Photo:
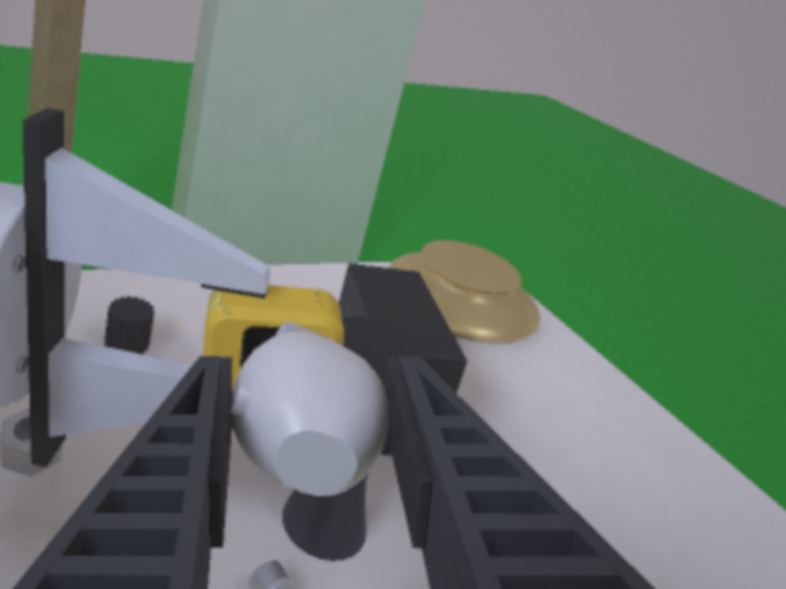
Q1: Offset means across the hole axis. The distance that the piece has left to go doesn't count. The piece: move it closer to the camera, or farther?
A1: Farther
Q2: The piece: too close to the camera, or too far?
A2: Too close
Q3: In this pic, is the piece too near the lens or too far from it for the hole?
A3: Too near
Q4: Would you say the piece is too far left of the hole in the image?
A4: No
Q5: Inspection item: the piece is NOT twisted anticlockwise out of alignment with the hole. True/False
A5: True
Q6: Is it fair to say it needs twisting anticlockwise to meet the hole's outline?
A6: Yes
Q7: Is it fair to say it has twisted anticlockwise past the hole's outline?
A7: No
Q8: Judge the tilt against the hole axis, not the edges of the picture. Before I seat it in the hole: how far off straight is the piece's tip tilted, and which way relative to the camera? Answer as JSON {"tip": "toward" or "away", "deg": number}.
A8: {"tip": "away", "deg": 4}
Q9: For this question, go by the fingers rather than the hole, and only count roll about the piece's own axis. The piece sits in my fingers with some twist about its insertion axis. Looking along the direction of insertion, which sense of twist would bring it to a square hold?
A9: Counterclockwise
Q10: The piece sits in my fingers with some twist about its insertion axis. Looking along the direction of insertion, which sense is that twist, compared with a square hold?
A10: Clockwise
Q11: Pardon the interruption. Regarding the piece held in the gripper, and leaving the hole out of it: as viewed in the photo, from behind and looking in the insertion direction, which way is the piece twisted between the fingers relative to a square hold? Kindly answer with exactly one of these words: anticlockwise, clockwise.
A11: clockwise
